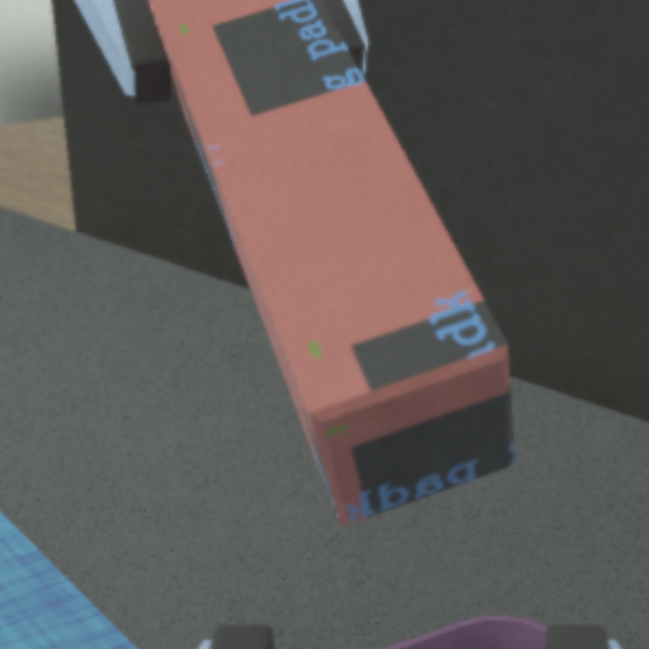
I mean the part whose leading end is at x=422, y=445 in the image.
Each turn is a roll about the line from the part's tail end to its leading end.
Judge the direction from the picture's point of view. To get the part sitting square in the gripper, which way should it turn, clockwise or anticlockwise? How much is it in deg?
Clockwise, 14°

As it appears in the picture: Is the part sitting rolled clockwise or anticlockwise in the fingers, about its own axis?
Anticlockwise

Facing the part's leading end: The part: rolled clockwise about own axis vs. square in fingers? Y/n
No

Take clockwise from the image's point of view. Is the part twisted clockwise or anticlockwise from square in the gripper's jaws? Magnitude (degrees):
Anticlockwise, 14°
